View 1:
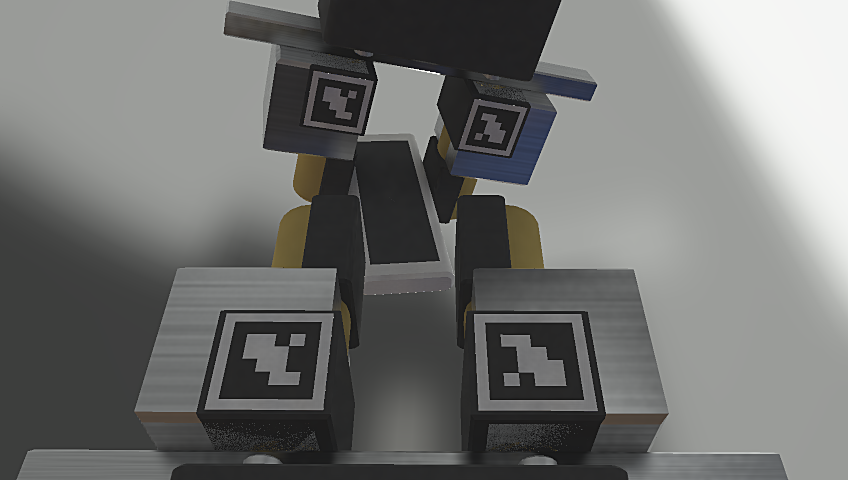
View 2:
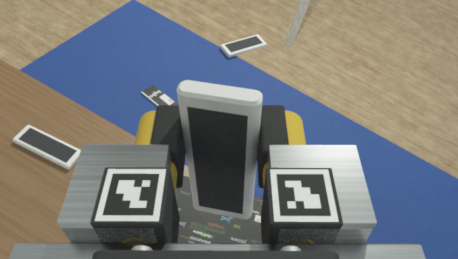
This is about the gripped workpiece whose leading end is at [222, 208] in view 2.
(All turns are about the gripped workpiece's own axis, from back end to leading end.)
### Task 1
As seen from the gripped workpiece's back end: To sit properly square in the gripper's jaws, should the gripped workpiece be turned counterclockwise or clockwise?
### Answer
Counterclockwise
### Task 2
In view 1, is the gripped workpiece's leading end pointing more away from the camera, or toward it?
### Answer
Toward
